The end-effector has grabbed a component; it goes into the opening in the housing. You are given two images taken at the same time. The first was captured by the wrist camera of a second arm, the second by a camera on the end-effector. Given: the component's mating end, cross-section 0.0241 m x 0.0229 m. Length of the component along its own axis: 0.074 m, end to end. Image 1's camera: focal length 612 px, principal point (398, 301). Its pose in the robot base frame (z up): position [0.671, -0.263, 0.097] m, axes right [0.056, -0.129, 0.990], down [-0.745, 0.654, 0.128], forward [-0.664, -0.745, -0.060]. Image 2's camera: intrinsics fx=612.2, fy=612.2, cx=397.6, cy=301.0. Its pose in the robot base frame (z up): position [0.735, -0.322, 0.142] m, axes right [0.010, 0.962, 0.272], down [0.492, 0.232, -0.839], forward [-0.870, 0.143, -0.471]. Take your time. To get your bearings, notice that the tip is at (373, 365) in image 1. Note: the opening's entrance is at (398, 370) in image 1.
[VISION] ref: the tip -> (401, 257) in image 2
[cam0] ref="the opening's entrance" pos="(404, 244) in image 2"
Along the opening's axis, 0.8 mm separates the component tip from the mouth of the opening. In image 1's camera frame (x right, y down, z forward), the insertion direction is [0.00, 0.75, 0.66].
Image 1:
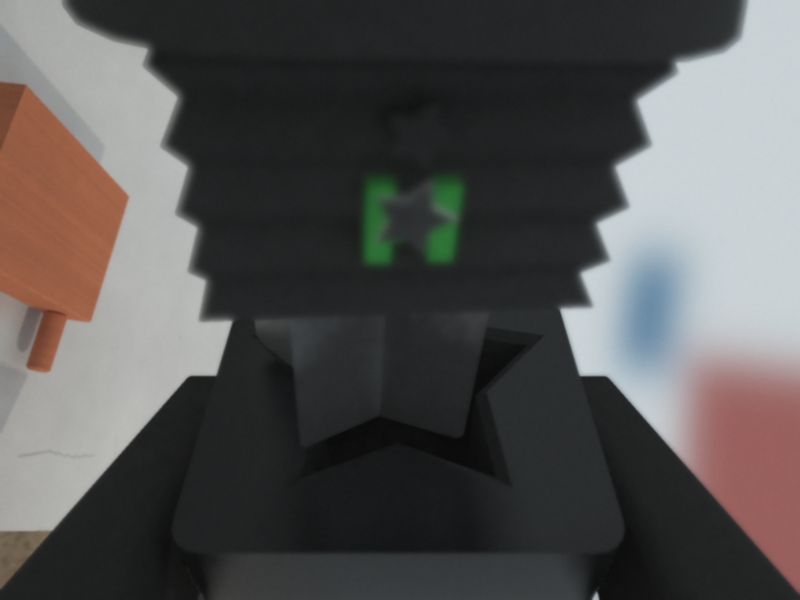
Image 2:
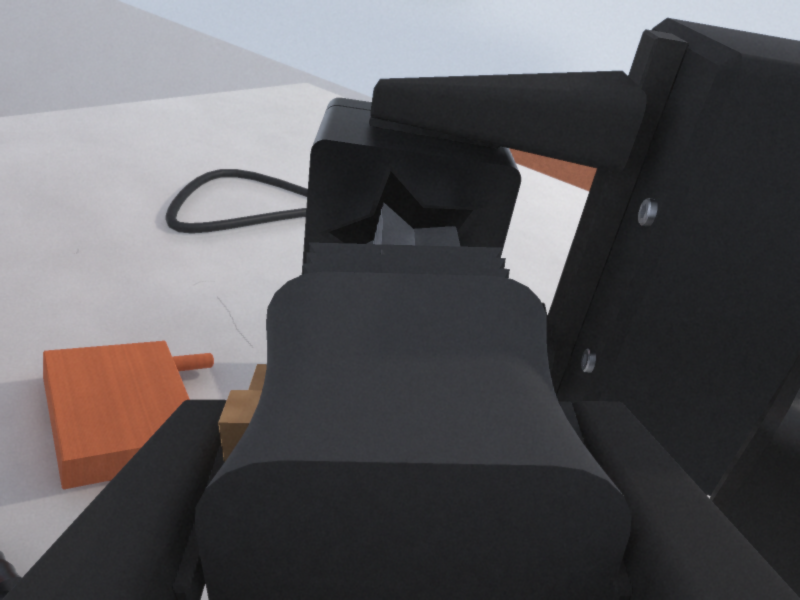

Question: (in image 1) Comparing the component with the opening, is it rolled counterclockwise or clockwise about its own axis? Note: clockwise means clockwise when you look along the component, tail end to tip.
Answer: Counterclockwise
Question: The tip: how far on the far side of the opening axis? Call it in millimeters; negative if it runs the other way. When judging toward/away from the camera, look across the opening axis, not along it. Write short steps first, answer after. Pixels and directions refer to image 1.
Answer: Image 1: tip at (373, 365), opening at (398, 370)
Image 2: tip at (401, 257), opening at (404, 244)
Let g be the gap along the axis, d the offset away from image 1's camera, and s the offset to the right in image 1
s ≈ -2.6 mm
In image 1 it looks 0.6 mm out along the axis: 0.67 g + 0.74 d + 0.02 s = 0.6
In image 2 it looks -0.5 mm across the axis (right is positive): -0.99 d + 0.13 s = -0.5
Solving: g = 0.8 mm, d = 0.2 mm
=> 0.2
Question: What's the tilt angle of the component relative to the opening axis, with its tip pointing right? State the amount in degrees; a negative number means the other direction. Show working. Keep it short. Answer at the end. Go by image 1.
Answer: Tip at (373, 365)
30 mm back along its center line: (385, 83)
If it were straight, that would be at (362, 81)
The difference has a component of 23.4 px right
At about 13.84 px/mm, that's 23.4 / 13.84 = 1.7 mm
Its tail end leans asin(1.7 / 30) = 3° that way, so its tip points left
=> -3
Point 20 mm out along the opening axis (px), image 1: (398, 209)
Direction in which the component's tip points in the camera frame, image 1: [-0.06, 0.75, 0.66]
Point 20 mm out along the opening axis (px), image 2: (404, 297)
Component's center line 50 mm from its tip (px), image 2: (406, 422)
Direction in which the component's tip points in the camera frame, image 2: [-0.01, -0.49, 0.87]
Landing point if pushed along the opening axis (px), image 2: (401, 255)
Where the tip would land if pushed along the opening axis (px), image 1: (373, 370)
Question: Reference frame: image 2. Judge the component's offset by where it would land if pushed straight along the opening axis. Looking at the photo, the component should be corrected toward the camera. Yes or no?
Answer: Yes
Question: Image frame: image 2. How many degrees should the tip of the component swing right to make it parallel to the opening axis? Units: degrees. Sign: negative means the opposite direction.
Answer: 1
